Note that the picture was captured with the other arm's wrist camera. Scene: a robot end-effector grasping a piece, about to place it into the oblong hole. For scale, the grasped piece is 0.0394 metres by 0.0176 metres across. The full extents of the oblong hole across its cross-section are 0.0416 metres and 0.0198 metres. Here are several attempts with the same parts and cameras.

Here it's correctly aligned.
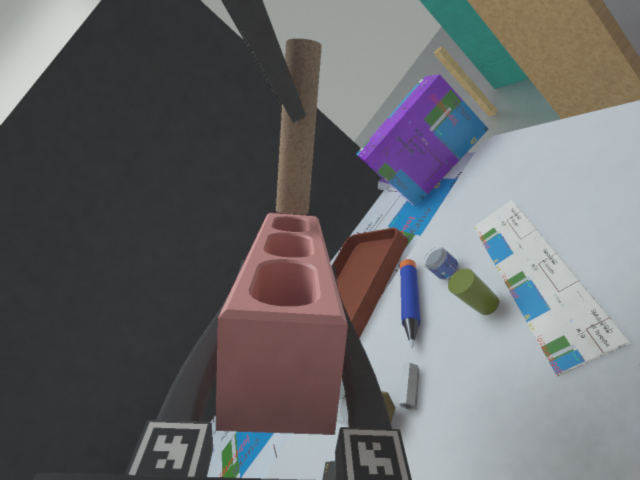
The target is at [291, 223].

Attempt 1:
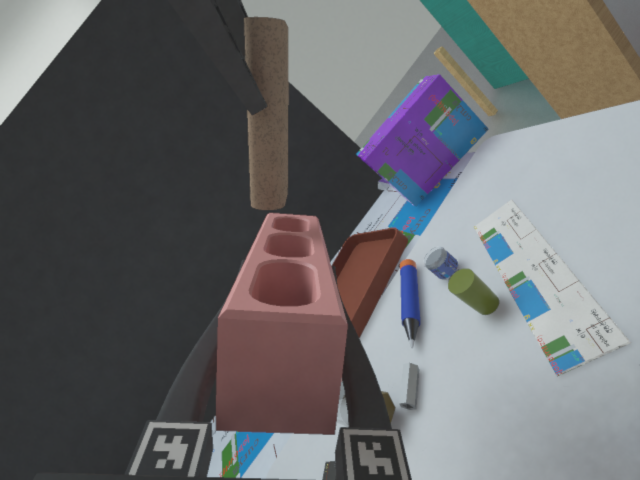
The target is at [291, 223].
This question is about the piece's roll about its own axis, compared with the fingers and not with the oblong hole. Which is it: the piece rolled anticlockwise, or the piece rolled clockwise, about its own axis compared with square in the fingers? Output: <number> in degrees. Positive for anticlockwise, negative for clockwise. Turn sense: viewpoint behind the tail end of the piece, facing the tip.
4

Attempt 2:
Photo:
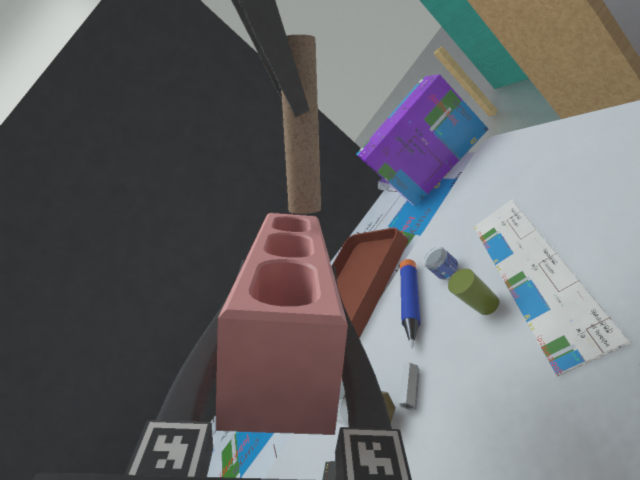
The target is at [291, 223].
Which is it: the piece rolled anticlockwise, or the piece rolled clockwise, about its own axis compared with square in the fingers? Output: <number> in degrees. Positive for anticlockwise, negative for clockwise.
0

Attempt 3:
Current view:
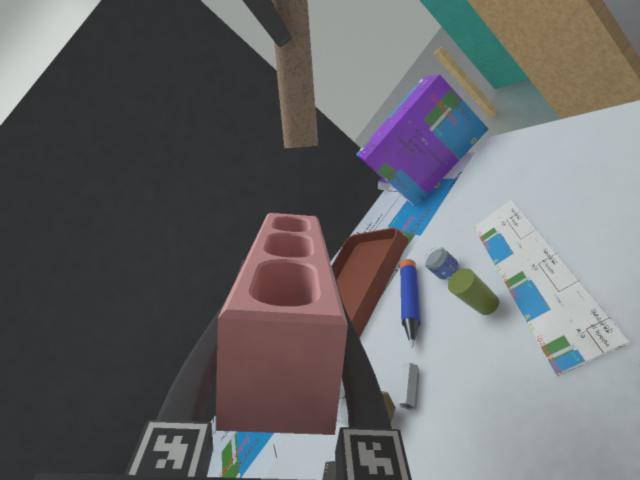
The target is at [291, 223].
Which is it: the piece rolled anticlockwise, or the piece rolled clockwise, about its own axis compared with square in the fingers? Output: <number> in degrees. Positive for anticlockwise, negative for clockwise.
9

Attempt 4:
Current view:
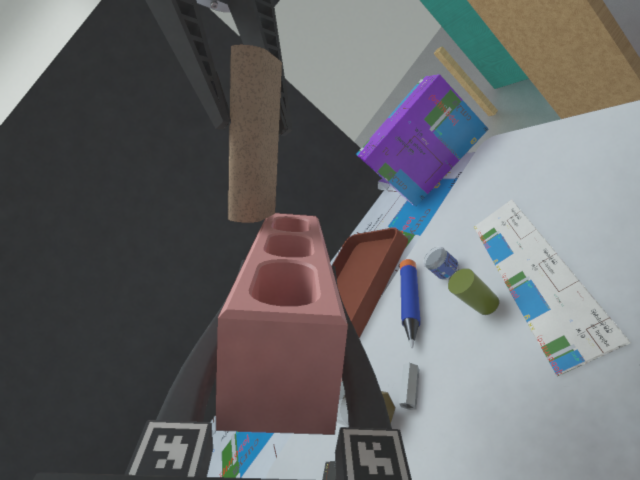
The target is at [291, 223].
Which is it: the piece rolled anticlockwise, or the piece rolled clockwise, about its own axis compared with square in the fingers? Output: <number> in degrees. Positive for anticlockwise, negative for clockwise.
29

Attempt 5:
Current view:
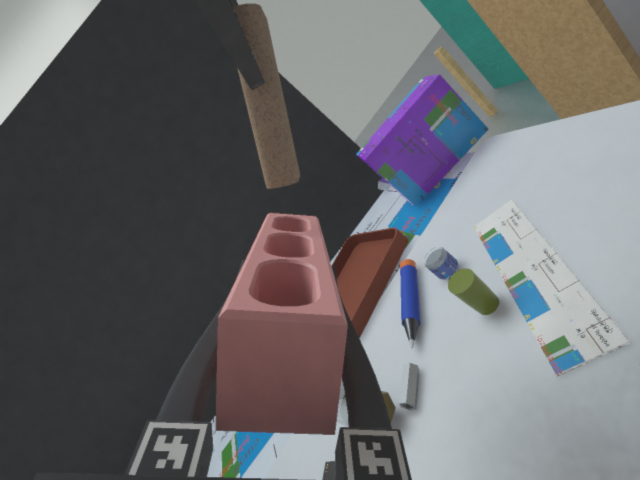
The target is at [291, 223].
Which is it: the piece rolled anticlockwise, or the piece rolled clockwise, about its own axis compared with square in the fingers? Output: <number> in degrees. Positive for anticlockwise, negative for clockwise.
-1

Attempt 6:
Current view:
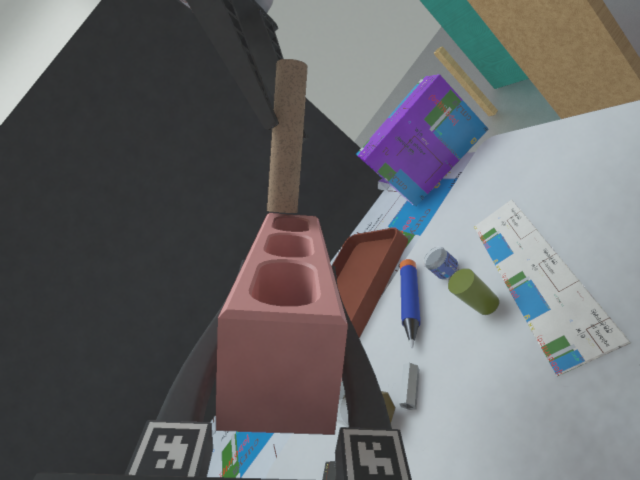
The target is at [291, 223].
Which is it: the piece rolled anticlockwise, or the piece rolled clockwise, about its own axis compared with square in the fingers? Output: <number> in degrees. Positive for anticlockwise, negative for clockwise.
26
